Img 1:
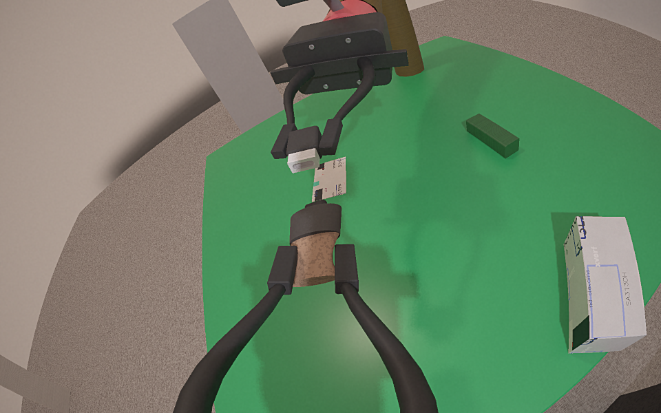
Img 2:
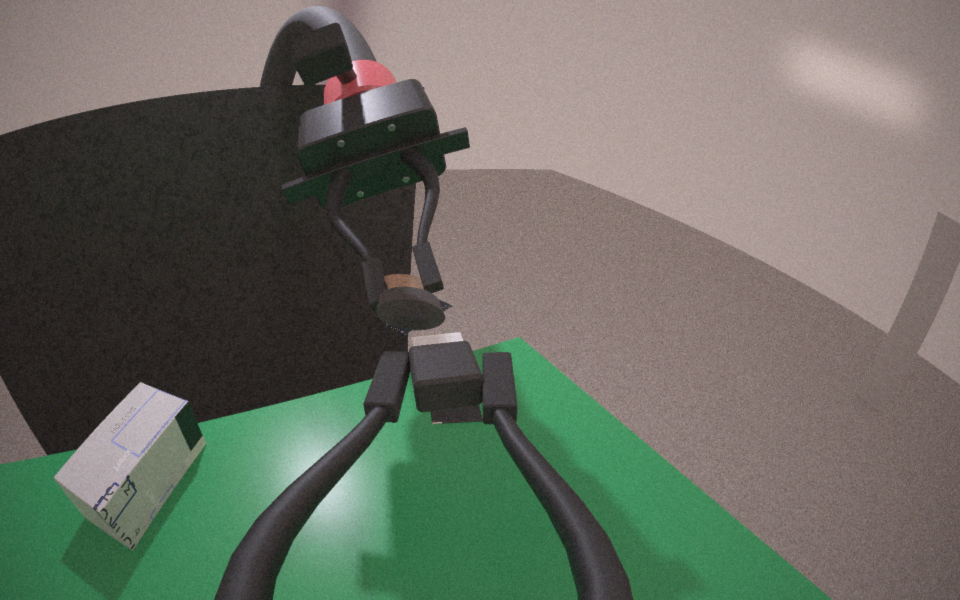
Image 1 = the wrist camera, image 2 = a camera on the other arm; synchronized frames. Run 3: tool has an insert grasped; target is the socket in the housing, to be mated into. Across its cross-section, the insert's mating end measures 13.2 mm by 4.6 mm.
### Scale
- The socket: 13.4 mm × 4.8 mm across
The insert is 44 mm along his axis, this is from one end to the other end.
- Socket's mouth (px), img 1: (303, 165)
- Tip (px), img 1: (315, 204)
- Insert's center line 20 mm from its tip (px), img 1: (314, 236)
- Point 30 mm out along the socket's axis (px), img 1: (301, 205)
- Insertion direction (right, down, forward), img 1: [-0.02, -0.79, 0.61]
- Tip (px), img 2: (411, 322)
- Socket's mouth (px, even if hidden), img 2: (436, 345)
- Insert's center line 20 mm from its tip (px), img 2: (409, 302)
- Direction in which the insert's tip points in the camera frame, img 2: [0.19, 0.41, -0.89]
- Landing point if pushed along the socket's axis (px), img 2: (418, 357)
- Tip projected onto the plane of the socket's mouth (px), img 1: (316, 167)

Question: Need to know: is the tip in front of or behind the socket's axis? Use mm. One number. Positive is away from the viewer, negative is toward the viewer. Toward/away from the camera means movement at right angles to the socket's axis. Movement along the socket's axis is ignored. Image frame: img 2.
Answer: 3

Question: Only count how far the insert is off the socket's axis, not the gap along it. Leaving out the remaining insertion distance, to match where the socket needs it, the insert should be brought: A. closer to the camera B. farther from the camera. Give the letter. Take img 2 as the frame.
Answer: A

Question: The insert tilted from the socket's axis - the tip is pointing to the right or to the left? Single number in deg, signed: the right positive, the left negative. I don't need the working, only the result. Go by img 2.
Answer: -1.7

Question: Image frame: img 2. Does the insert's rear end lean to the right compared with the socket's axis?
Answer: Yes

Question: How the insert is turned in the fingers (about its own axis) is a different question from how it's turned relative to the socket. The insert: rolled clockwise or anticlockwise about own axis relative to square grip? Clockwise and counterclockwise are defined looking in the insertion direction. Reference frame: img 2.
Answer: Anticlockwise

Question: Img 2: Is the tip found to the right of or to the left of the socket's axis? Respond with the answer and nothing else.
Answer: Left

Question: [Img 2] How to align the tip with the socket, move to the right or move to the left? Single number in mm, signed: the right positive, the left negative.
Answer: 7

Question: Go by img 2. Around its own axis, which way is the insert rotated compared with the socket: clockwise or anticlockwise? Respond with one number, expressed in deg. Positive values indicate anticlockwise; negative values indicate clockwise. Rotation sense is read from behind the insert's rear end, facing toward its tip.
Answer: 12.3
